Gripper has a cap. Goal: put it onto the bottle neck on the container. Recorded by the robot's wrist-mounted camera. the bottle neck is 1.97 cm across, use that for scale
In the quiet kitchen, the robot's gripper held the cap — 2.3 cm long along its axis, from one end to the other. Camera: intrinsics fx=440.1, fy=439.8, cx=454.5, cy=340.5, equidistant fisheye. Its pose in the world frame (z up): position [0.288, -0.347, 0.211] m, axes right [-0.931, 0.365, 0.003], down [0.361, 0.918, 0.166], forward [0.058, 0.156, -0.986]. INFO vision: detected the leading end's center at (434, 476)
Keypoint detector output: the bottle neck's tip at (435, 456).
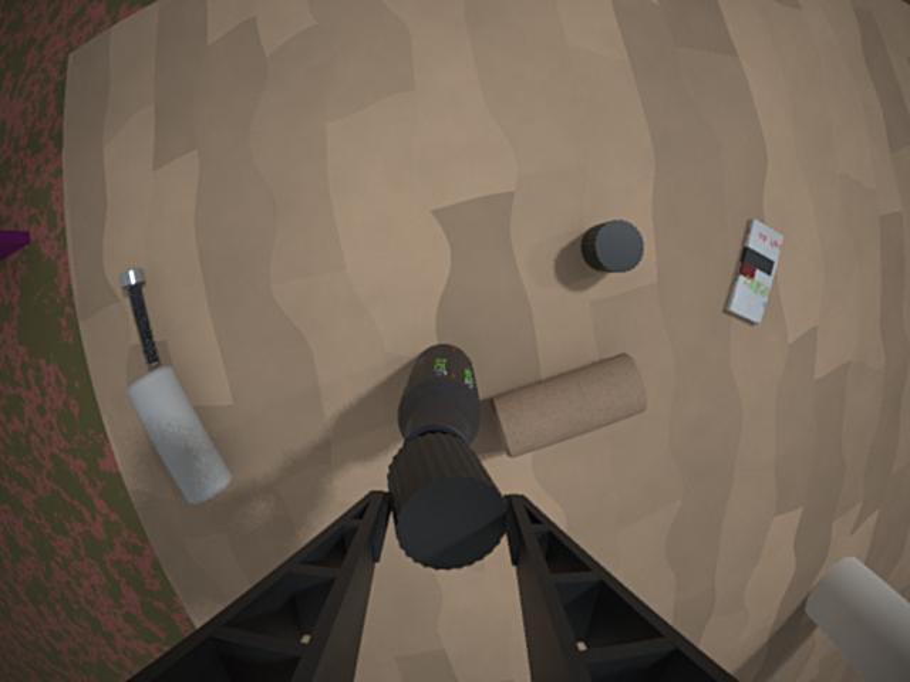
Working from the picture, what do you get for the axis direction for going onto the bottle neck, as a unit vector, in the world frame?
[0.00, 0.00, -1.00]
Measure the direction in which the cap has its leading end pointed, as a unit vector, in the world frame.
[0.19, -0.09, -0.98]
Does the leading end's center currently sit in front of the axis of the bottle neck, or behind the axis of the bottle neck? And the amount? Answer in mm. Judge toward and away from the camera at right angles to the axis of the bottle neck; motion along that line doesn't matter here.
0.0 mm
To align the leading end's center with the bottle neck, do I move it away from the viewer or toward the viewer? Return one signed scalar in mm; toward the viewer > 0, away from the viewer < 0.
0.0
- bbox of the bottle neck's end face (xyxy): [401, 423, 470, 486]
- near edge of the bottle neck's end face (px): (438, 423)
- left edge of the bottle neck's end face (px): (401, 452)
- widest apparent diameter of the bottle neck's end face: 70 px
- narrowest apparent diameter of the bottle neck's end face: 62 px
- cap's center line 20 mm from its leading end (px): (450, 518)
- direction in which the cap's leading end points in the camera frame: [-0.21, -0.17, 0.96]
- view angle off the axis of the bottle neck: 25°
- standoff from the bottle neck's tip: 12.7 mm
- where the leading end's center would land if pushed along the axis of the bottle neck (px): (436, 456)
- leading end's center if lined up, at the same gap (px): (433, 476)
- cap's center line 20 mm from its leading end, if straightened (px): (430, 518)
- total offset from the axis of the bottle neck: 0.1 mm
